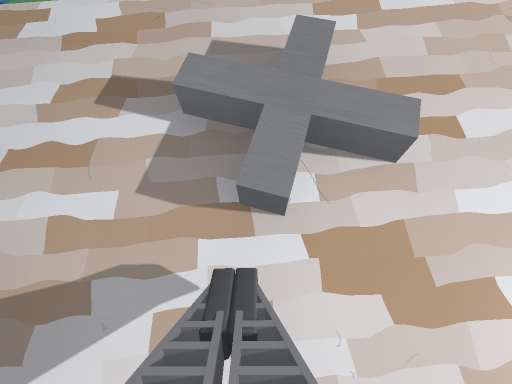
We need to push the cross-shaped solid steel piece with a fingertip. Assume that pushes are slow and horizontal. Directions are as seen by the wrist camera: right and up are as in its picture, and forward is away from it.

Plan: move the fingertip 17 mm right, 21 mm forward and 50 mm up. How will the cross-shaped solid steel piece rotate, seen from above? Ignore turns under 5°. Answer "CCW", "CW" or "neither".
neither

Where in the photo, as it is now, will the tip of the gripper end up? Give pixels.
(276, 158)

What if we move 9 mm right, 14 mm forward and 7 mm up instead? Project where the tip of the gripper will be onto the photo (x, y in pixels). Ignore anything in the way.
(258, 254)

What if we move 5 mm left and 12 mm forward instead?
(227, 270)
